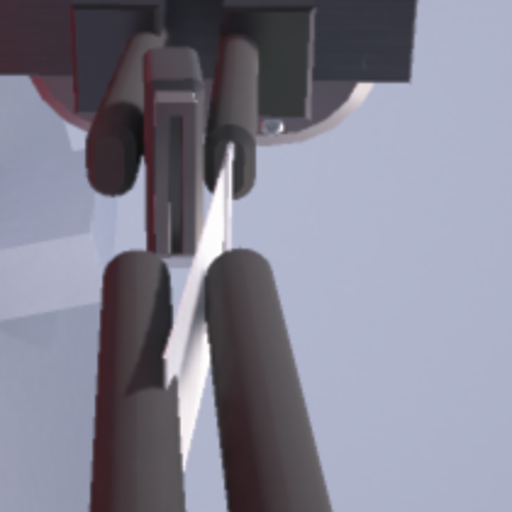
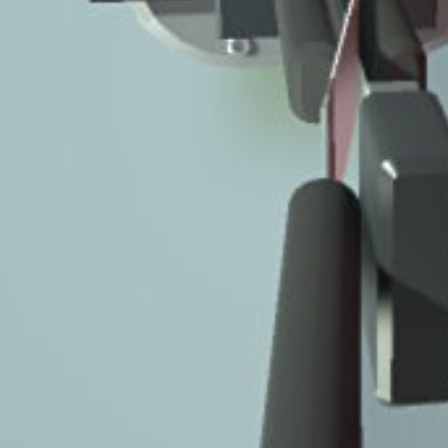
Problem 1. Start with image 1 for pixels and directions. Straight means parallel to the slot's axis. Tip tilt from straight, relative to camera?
2° away from the camera.
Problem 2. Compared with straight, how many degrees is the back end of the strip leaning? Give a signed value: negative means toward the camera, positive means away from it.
-2°
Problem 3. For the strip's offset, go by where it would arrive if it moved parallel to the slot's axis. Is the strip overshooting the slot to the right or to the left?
right
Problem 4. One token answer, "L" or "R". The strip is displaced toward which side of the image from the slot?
R
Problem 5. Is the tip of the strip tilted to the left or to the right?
The tip is tilted to the right.
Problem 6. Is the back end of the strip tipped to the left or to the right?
left
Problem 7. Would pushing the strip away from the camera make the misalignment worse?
Yes
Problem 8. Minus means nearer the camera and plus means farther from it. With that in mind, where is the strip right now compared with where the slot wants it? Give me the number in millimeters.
+3.1 mm
